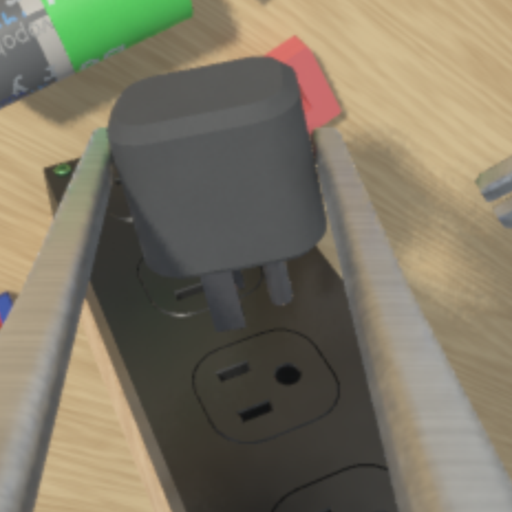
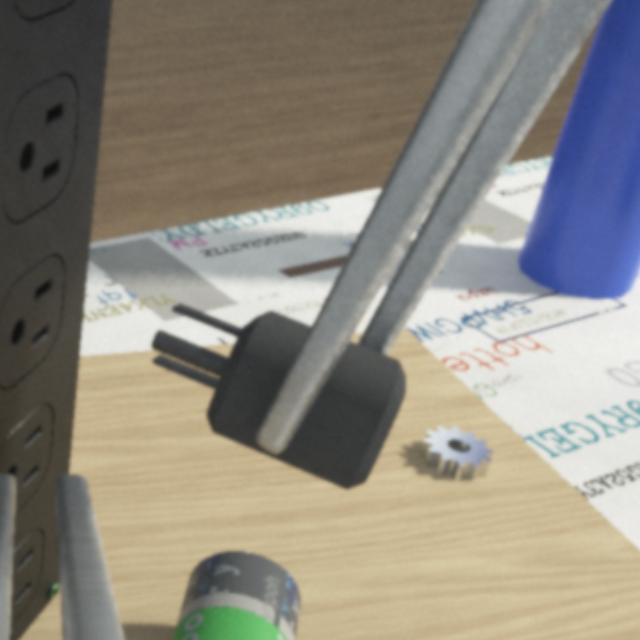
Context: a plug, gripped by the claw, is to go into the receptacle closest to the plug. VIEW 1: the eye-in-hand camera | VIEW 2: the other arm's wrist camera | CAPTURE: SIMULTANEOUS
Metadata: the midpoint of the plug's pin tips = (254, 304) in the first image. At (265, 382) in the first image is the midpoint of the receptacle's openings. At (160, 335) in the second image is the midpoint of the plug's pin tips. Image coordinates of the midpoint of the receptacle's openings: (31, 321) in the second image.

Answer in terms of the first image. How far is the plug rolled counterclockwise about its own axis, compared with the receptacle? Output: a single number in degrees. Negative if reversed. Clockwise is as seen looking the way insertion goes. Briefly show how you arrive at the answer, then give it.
Across its leading end, its midline runs from (216, 311) to (293, 297)
Matched to the receptacle, that would run from (219, 319) to (289, 289)
So it's rolled about 22° clockwise
Answer: -22

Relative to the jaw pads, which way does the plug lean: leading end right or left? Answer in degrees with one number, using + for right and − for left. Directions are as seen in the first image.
13

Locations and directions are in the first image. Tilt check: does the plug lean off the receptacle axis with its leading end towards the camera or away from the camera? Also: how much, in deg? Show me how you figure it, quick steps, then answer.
If it were straight, the plug would be seen about 46° from end-on
It's seen about 52° from end-on
Its back end leans 52 - 46 = 6° away from the camera, so its leading end points towards the camera
Answer: 6 degrees towards

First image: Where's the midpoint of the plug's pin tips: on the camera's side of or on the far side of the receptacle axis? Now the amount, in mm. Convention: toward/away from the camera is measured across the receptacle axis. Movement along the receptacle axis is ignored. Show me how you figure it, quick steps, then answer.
The first image: leading end at (254, 304), receptacle at (265, 382)
The second image: leading end at (160, 335), receptacle at (31, 321)
Let g be the gap along the axis, d the offset away from the first image's camera, and s the offset to the right in the first image
s ≈ -0.8 mm
In the first image it looks 15.7 mm out along the axis: 0.66 g + 0.75 d = 15.7
In the second image it looks -6.3 mm across the axis (down is positive): 0.98 d + 0.21 s = -6.3
Solving: g = 30.9 mm, d = -6.3 mm
Answer: 6.3 mm to the camera's side

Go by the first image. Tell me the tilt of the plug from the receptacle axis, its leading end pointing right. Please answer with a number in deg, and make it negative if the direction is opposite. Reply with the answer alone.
8
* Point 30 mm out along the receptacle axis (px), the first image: (257, 286)
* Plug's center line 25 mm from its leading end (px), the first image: (229, 206)
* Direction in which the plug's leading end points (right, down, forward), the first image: [0.22, 0.90, 0.39]
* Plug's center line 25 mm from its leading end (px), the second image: (266, 378)
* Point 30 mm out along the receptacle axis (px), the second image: (147, 360)
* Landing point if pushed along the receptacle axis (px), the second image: (39, 296)
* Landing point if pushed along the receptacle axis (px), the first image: (263, 404)

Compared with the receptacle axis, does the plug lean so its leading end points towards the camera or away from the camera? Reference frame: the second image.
Towards

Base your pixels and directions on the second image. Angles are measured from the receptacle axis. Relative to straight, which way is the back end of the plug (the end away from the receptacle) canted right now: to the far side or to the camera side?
Far side
